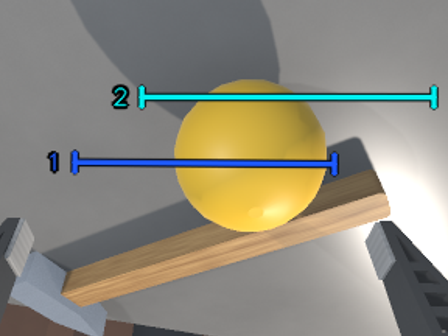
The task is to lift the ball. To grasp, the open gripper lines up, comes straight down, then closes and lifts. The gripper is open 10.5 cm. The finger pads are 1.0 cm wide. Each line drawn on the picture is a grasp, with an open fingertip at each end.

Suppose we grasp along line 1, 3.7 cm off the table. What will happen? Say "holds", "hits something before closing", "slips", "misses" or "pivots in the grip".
holds
